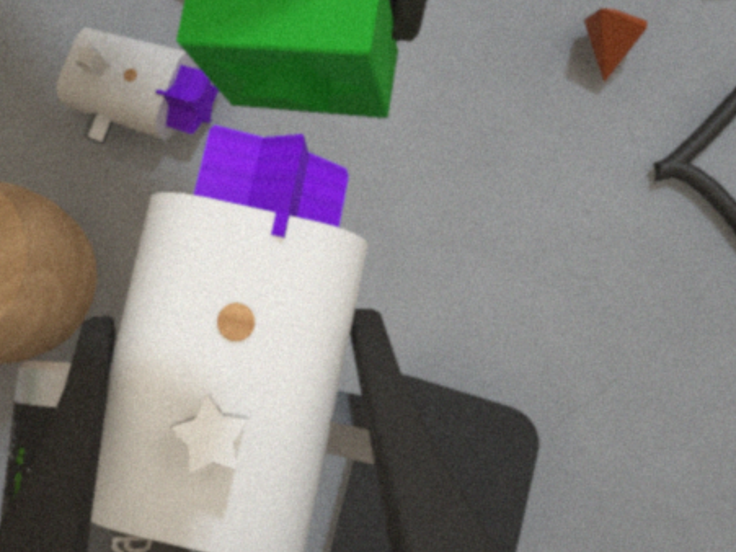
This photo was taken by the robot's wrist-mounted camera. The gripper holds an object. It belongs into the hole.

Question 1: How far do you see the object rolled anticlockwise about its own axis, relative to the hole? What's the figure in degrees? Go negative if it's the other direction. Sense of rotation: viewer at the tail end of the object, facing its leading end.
-17
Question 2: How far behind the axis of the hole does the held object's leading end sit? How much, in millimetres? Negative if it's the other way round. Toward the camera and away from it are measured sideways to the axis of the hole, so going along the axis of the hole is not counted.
-4
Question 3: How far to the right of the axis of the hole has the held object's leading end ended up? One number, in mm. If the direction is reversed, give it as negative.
-1
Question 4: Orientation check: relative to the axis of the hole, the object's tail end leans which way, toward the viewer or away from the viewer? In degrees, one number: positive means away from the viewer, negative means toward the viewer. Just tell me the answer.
-4
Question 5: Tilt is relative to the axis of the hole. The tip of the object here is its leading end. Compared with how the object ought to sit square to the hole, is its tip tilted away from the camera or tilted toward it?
Away from the camera
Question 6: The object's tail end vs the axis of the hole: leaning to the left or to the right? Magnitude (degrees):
left, 2 deg
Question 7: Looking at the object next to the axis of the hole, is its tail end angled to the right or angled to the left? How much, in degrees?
left, 2 deg
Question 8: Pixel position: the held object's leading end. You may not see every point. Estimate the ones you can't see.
[273, 152]
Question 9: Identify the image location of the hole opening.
[289, 84]
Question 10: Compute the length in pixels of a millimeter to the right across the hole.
6.4
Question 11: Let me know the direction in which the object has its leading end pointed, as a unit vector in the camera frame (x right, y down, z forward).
[0.22, -0.95, 0.24]
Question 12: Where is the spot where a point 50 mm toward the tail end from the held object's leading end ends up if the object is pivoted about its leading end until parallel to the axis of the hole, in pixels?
[210, 507]
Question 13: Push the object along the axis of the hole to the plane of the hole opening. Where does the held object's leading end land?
[287, 74]
